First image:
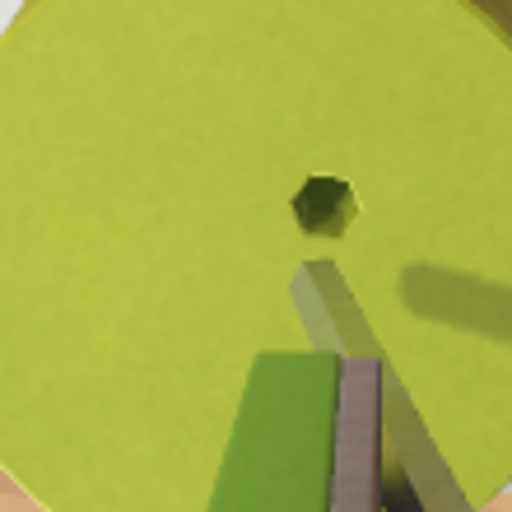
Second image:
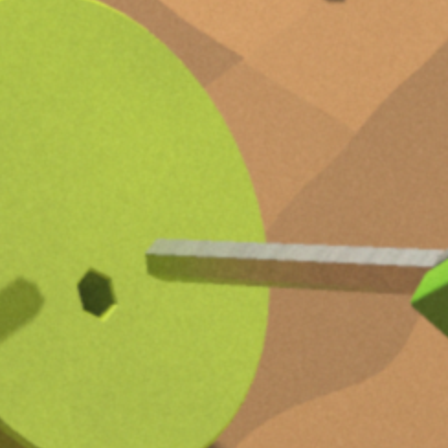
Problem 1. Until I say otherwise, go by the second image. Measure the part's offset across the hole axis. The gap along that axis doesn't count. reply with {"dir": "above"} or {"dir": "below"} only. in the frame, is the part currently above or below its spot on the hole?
{"dir": "above"}

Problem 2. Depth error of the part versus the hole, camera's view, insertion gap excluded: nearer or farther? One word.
nearer

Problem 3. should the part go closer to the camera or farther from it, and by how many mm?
farther from the camera, 0.7 mm

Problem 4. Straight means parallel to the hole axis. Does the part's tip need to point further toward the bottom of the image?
Yes
